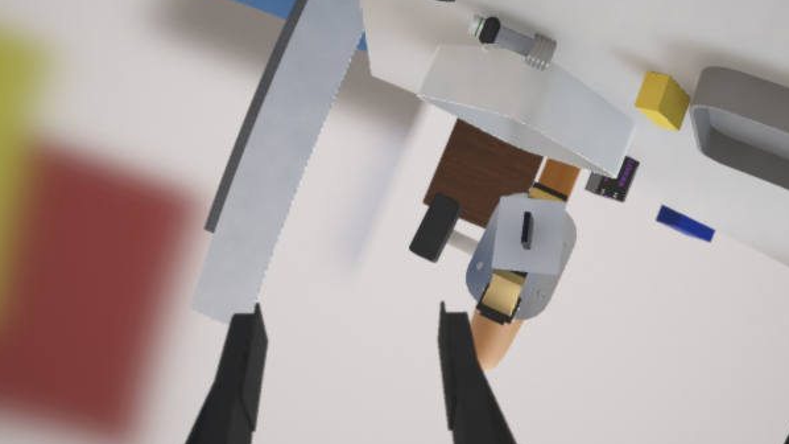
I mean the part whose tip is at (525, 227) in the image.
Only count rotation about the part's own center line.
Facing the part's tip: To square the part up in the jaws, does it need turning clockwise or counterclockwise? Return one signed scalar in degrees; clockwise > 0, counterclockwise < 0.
+18
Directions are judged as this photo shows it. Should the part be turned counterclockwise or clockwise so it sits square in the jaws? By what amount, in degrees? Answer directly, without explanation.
18° clockwise
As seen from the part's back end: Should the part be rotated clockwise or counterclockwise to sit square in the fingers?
counterclockwise
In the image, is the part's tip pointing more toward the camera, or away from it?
toward
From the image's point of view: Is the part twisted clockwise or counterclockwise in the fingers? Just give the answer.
counterclockwise
